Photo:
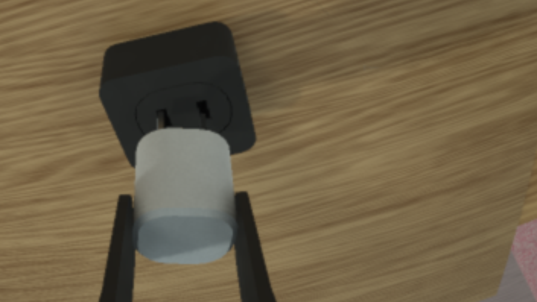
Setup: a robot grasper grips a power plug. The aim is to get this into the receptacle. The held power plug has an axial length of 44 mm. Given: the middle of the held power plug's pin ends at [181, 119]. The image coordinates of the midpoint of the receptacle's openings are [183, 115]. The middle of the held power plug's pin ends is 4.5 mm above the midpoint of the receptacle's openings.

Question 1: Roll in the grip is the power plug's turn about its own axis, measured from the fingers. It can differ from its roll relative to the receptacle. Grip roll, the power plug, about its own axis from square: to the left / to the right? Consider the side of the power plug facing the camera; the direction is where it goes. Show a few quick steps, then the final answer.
Across its tip, its midline runs from [157, 118] to [204, 120]
Square in the fingers, that would run from [157, 119] to [204, 118]
So it's rolled about 6° to the right
Final answer: right
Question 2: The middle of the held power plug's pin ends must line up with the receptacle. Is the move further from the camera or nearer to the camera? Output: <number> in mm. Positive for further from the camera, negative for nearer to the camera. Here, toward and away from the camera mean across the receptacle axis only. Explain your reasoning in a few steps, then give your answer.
Tip at [181, 119], receptacle at [183, 115]
Gap along the axis ≈ 4.5 mm
Pushed straight in, it lands at [180, 109]
Its miss has a component of 5.7 px nearer to the camera
Scale that way ≈ 2.39 px/mm
Offset = 5.7 / 2.39 = 2.4 mm
Final answer: 2.4
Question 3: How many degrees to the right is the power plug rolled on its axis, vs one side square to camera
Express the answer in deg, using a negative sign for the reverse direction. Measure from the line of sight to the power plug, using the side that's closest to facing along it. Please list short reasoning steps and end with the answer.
Across its tip, its midline runs from [157, 118] to [204, 120]
Square to the camera, that would run from [157, 119] to [204, 118]
So it's rolled about 6° to the right
Final answer: 6
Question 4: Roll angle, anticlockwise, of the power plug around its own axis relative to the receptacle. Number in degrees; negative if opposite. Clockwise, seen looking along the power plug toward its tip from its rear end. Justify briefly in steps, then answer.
Across its tip, its midline runs from [157, 118] to [204, 120]
Matched to the receptacle, that would run from [158, 123] to [203, 114]
So it's rolled about 19° clockwise
Final answer: -19
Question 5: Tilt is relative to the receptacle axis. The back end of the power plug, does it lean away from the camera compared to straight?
Yes
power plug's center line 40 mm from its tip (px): [184, 227]
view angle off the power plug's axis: 44°
